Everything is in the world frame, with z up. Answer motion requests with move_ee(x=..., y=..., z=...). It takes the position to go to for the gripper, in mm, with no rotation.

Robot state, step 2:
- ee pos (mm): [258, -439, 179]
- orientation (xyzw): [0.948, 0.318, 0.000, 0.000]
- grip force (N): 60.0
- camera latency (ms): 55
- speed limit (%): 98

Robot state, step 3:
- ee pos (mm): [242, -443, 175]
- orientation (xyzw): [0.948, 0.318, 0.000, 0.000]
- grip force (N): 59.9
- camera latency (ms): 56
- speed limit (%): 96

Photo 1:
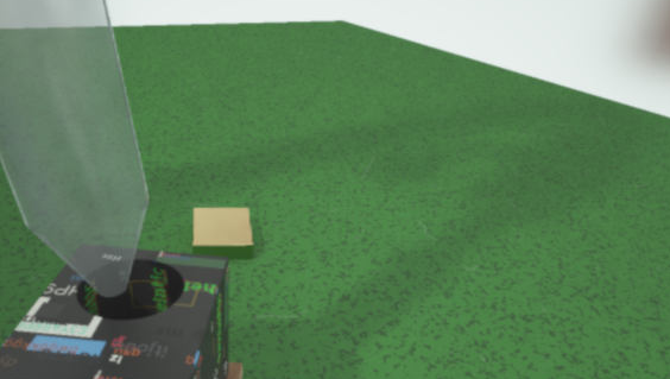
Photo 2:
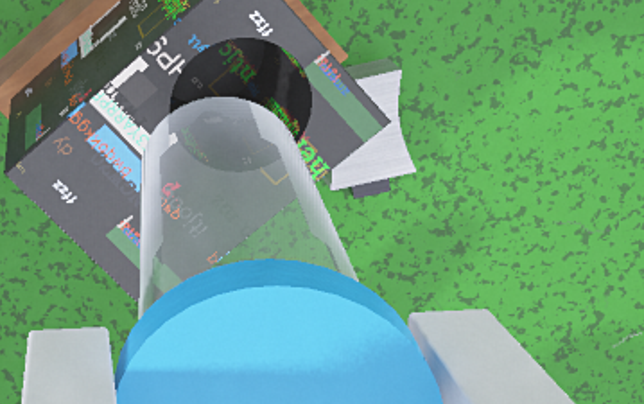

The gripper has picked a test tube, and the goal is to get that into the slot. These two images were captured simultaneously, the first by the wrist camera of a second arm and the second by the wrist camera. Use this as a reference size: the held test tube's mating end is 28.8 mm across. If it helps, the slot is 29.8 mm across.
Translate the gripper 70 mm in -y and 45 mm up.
move_ee(x=242, y=-513, z=220)

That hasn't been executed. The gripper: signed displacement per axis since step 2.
[-16, -4, -4]

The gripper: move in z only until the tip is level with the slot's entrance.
move_ee(x=242, y=-443, z=171)
